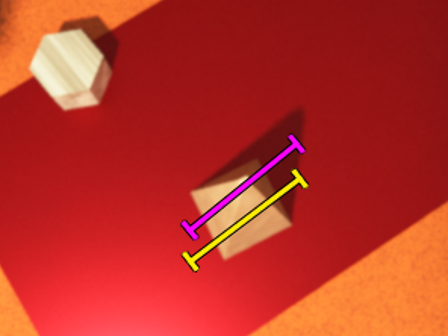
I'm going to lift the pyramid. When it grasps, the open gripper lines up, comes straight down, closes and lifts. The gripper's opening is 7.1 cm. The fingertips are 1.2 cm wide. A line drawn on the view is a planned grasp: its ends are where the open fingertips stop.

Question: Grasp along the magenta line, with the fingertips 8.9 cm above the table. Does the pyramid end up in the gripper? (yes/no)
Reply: yes
